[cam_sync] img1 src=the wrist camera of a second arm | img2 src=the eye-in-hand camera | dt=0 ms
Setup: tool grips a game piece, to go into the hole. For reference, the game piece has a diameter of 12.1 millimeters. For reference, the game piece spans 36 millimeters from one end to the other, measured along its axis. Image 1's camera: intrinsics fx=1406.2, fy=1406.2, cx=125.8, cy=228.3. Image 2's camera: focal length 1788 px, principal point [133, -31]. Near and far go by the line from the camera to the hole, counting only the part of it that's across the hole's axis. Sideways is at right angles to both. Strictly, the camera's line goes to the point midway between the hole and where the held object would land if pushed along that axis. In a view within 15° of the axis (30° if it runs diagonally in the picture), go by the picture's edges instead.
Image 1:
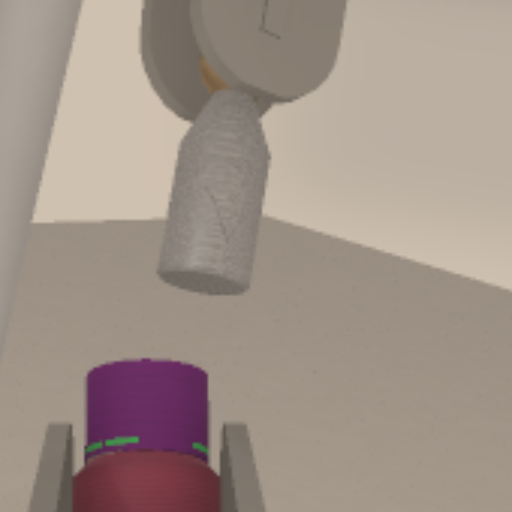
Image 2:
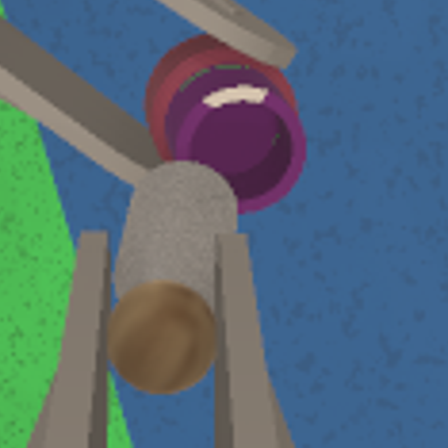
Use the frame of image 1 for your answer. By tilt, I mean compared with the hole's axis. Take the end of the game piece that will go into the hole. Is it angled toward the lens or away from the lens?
Away from the lens
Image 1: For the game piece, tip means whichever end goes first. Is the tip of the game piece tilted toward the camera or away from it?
away
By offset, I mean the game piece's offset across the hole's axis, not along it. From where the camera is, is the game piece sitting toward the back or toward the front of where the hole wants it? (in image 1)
front
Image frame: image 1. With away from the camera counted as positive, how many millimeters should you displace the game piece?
5 mm
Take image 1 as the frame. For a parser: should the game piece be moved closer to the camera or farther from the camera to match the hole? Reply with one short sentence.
It should be moved farther from the camera.
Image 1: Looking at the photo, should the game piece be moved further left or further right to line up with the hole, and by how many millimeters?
Further left, 7 mm
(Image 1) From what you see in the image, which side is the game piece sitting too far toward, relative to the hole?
The right
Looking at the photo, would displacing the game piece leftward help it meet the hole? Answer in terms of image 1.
Yes
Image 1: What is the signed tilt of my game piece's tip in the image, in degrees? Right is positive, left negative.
-9.9°
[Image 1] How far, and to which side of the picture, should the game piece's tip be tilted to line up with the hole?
9.9° to the right
